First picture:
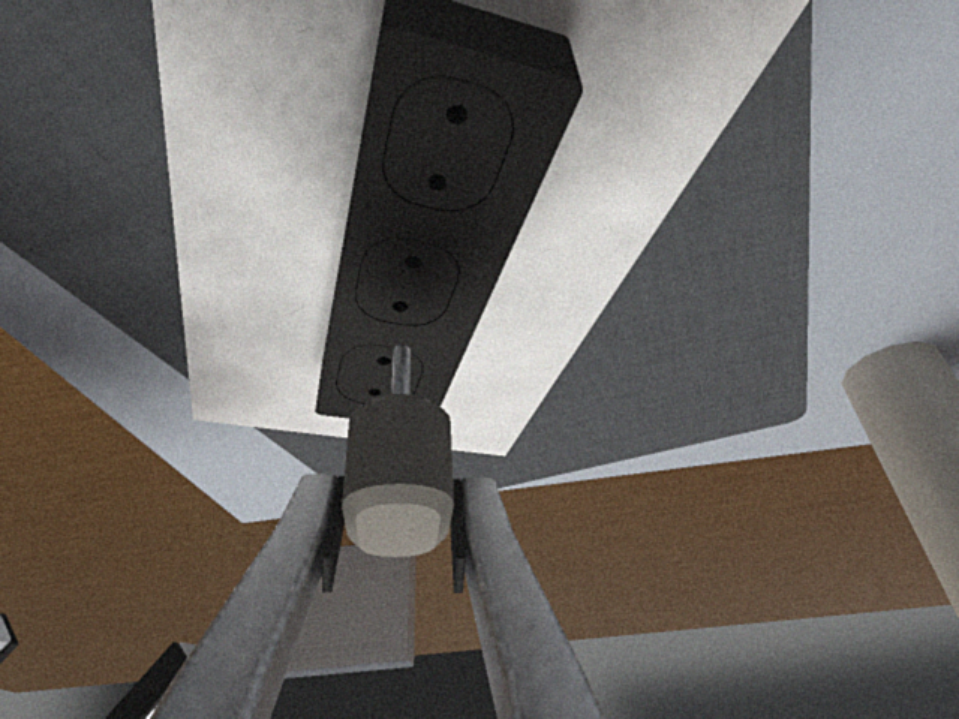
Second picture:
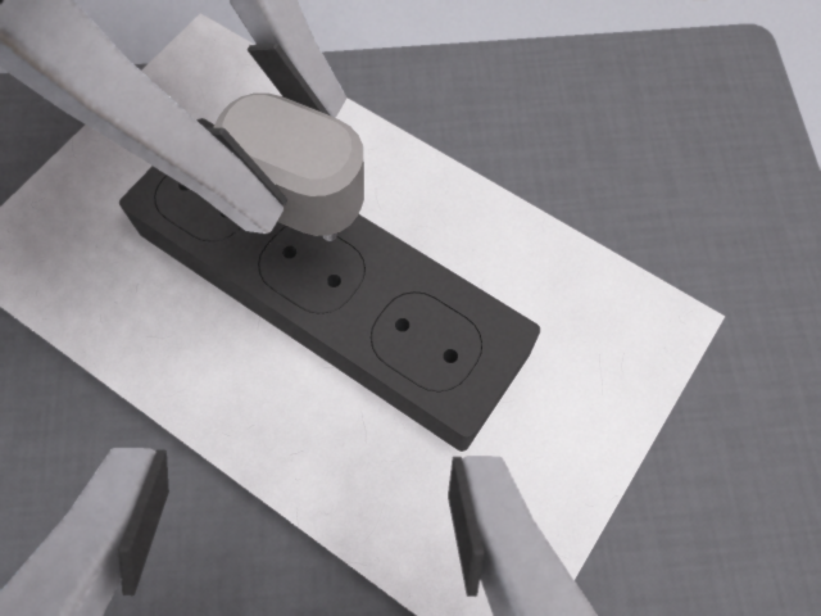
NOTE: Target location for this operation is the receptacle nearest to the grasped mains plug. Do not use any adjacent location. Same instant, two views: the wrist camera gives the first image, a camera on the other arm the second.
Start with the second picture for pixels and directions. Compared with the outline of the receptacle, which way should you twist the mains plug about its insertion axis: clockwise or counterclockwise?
Twist it clockwise.

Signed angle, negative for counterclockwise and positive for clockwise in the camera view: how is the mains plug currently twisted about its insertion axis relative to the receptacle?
-11°

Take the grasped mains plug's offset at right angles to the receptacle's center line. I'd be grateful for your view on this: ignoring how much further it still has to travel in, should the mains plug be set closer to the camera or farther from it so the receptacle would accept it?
farther

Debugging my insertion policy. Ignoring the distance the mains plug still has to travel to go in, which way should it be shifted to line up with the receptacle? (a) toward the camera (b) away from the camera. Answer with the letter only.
b

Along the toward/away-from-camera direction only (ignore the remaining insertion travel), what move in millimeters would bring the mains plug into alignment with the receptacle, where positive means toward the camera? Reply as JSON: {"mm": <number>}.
{"mm": -0.8}

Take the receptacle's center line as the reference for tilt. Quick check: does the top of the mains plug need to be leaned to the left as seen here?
Yes.

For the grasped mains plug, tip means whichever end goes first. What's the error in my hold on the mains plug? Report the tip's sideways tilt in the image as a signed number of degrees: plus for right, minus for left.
-3°

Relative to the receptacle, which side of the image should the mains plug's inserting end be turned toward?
Right
